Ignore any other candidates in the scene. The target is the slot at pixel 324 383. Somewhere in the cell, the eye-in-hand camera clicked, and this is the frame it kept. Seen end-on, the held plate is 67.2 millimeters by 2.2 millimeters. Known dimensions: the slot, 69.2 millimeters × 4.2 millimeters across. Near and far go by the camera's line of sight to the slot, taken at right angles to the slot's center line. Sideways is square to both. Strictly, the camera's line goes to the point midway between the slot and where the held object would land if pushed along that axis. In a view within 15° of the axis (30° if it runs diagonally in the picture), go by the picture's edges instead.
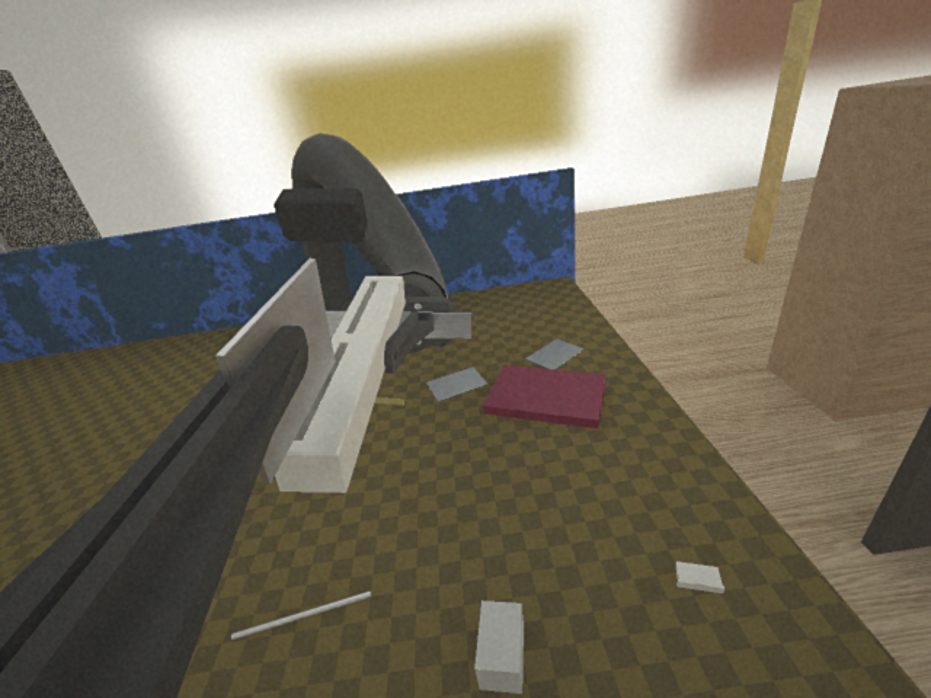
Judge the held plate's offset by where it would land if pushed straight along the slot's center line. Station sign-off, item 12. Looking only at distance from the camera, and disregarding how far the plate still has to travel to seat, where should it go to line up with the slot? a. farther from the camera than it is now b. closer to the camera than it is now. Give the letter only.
a
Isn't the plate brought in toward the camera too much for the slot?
Yes
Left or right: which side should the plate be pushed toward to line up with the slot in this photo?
right
